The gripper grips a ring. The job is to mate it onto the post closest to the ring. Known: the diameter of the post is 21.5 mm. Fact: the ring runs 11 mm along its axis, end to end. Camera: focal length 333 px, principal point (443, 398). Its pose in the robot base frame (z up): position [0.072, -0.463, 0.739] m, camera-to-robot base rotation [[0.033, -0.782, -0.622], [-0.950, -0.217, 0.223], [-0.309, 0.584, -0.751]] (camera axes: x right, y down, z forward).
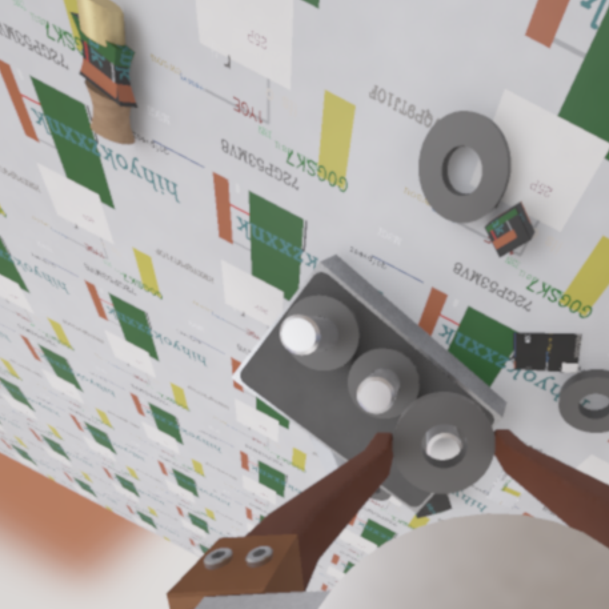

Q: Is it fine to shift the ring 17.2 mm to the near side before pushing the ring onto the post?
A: No. That move goes the wrong way. Move the ring 17.2 mm to the far side. Then slide it straight on.

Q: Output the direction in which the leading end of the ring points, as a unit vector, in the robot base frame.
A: [-0.45, 0.32, -0.83]

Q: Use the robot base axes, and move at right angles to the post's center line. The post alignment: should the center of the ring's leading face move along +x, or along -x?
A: -x

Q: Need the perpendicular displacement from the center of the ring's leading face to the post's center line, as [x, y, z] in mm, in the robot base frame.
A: [-15.1, -5.5, 6.0]

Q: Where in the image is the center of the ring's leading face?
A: (443, 439)

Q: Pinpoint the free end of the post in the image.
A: (445, 451)

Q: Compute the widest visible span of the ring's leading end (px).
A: 96 px

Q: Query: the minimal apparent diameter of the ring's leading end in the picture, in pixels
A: 91 px

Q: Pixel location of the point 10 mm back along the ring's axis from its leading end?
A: (444, 445)

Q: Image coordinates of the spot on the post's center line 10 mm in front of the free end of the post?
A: (446, 457)

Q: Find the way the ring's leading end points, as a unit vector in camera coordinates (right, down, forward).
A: [-0.06, -0.20, 0.98]

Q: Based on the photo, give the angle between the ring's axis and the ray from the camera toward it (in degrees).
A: 19°

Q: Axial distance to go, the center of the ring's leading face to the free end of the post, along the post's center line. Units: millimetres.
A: 26.9 mm

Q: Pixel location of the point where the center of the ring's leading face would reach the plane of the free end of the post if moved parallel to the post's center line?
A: (440, 424)

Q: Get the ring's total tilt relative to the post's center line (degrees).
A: 0°
